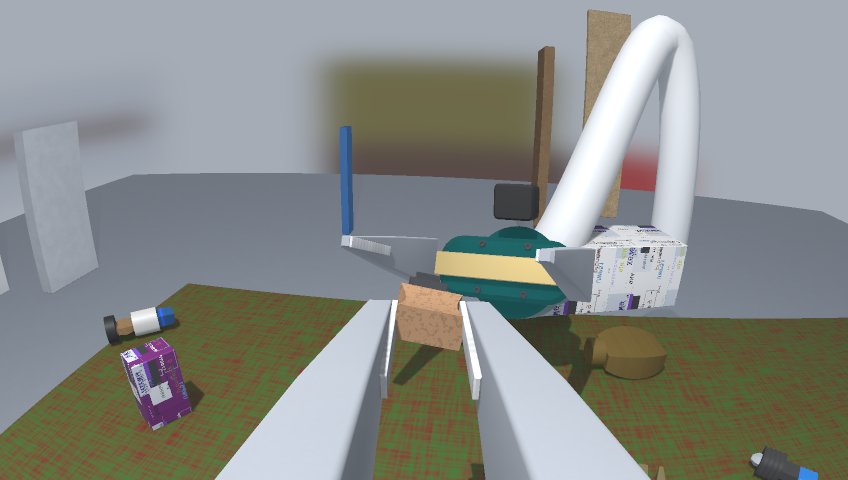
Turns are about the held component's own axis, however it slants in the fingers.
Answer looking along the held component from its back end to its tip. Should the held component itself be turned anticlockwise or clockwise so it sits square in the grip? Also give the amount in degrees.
anticlockwise, 11°
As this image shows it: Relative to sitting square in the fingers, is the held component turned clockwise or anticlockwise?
clockwise
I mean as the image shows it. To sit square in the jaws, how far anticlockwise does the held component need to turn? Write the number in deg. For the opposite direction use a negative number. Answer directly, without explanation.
+11
